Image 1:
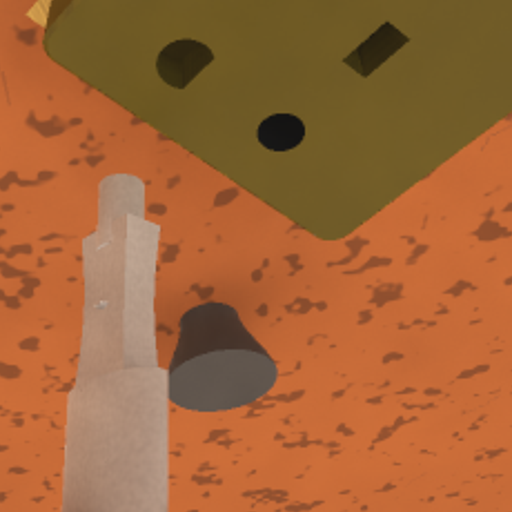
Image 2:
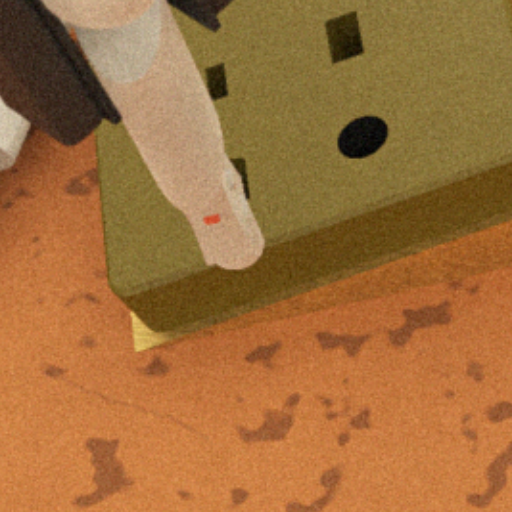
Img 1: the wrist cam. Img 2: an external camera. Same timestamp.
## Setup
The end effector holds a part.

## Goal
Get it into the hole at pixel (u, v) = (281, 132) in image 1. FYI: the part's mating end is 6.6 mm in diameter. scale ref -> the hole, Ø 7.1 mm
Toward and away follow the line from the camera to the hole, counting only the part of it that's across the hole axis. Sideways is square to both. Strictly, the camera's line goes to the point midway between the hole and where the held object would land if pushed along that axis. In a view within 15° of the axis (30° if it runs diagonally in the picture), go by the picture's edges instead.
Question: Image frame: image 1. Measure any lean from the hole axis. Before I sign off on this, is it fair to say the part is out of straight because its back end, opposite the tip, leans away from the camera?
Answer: Yes
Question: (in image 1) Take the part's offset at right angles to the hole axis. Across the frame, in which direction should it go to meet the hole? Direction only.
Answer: right
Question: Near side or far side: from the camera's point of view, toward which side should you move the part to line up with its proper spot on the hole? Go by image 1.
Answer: Near side
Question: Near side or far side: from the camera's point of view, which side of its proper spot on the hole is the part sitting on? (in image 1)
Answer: Far side
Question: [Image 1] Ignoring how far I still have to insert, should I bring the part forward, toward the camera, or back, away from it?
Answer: I should bring it forward.
